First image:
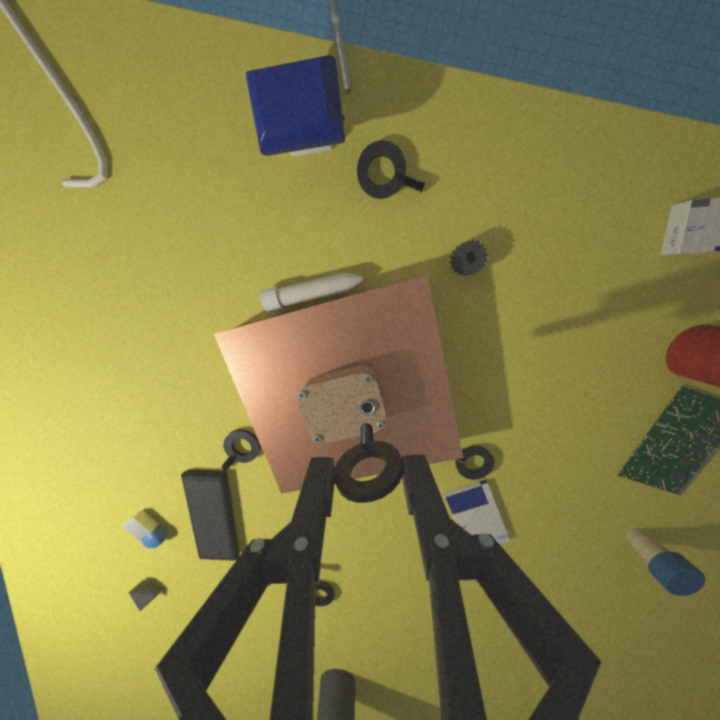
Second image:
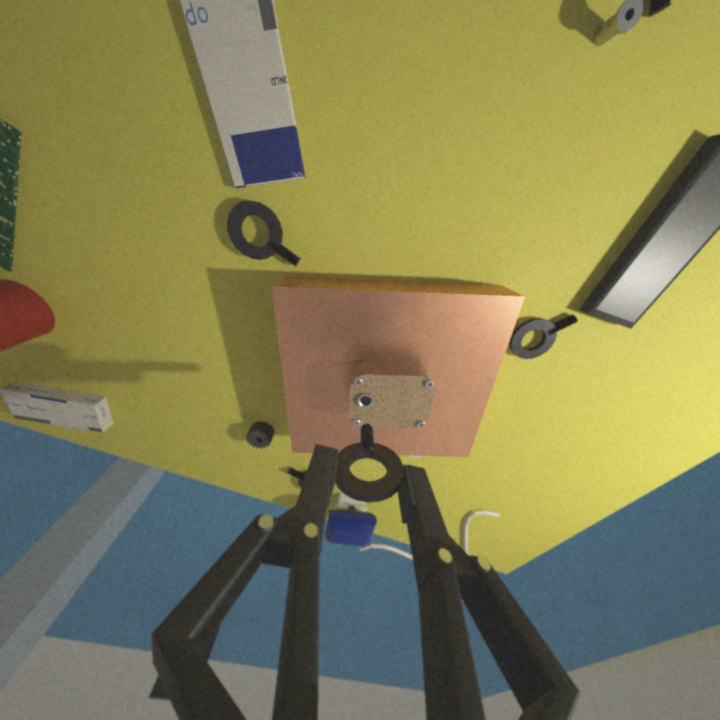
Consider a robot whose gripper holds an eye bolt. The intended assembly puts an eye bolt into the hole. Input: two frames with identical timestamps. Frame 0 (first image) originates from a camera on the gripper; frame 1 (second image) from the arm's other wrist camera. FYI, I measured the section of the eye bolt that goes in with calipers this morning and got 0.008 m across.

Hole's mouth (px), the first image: [367, 408]
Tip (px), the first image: [366, 427]
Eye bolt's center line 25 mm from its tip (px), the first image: [367, 456]
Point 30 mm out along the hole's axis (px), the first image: [366, 430]
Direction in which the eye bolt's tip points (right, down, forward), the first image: [0.00, -0.38, 0.93]
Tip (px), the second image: [366, 428]
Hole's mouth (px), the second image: [365, 401]
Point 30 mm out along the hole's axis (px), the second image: [366, 431]
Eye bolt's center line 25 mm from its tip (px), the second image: [367, 457]
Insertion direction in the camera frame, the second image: [0.00, -0.49, 0.87]
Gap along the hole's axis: 27.1 mm
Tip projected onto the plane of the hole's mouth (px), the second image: [365, 401]
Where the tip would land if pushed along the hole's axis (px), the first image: [367, 408]
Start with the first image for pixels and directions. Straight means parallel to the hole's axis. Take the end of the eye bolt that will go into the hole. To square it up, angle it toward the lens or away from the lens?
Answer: Away from the lens
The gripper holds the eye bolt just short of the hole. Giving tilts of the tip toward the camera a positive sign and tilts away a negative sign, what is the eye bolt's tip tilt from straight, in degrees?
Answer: +7°
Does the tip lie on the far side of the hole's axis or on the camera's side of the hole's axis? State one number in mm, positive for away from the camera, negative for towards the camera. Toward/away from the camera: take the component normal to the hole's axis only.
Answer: 0.1
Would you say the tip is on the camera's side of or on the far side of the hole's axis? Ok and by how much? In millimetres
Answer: 0.1 mm to the far side
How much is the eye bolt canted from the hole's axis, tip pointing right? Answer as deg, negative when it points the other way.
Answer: -3
